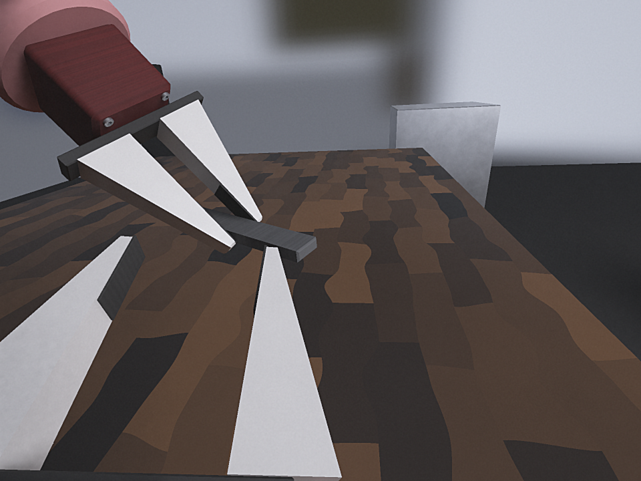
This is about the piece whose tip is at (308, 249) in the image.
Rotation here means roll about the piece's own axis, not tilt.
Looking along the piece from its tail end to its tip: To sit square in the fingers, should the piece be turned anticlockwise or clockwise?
clockwise
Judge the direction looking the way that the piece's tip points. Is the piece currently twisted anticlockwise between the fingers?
yes
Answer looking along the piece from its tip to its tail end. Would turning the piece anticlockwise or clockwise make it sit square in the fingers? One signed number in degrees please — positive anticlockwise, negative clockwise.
13
